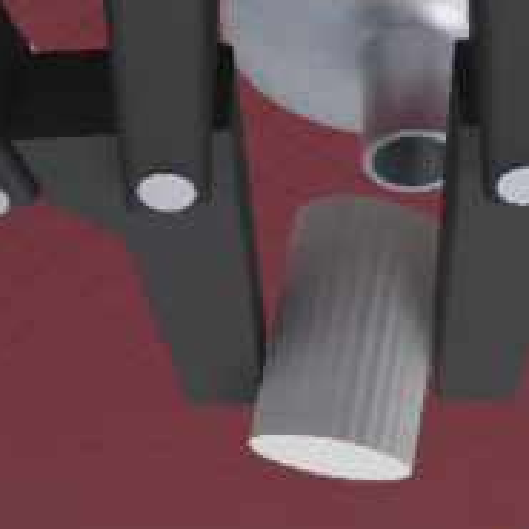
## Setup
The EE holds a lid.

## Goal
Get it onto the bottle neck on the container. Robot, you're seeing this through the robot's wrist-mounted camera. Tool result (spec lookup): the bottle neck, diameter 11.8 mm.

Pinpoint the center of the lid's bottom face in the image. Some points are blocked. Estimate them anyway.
(372, 229)
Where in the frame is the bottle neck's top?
(414, 162)
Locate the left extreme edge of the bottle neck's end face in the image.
(362, 164)
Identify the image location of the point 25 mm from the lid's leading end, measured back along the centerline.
(331, 451)
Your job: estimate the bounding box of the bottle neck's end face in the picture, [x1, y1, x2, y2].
[362, 130, 466, 192]
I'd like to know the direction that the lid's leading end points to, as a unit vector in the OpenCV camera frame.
[0.18, -0.95, 0.26]
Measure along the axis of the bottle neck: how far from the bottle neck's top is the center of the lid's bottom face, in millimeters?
9.4 mm
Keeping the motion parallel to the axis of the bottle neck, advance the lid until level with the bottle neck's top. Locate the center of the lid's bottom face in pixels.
(370, 159)
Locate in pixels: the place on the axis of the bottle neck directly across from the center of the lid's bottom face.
(418, 232)
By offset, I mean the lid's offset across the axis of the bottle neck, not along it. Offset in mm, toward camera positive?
0.9 mm
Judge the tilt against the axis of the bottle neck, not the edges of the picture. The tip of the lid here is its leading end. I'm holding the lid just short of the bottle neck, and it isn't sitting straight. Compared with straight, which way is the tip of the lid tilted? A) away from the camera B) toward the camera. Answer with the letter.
B
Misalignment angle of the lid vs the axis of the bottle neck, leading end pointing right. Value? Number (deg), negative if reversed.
+11
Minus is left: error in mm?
-4.9 mm
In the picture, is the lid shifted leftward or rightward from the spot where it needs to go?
It's shifted leftward.
